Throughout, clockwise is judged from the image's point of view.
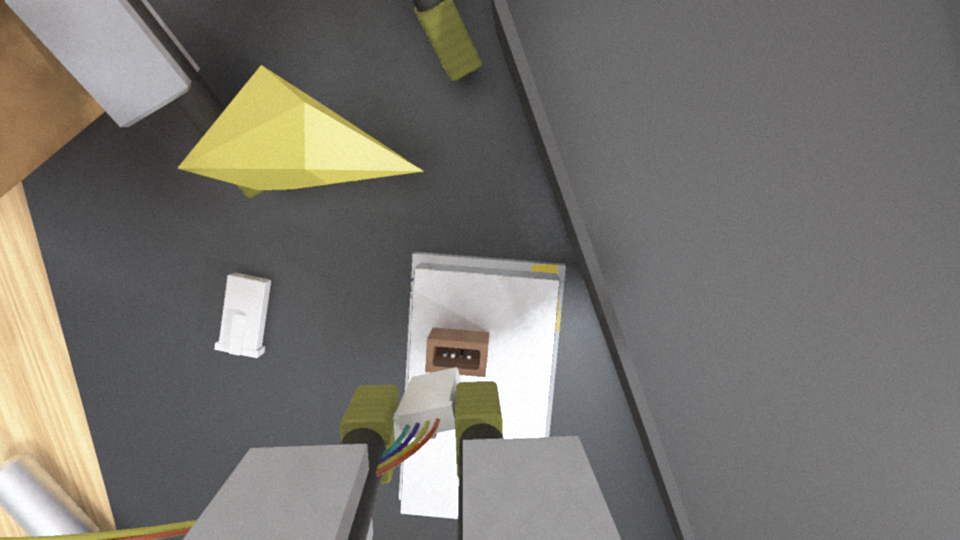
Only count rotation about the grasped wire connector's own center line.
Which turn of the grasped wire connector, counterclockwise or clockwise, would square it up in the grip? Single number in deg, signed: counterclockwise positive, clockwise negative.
-12
